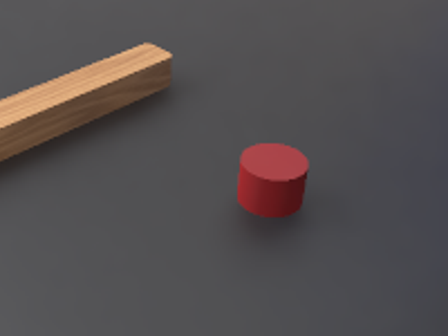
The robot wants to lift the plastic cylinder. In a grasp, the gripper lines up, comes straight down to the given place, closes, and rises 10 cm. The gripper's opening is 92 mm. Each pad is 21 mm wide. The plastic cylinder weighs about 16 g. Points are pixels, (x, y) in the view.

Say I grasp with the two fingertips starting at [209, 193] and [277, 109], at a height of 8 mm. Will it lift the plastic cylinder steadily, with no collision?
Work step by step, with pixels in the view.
Way in: clear.
The fingers overlap it by 13 mm from their tips.
They only catch its edge, so the first finger pushes it aside.
Answer: No
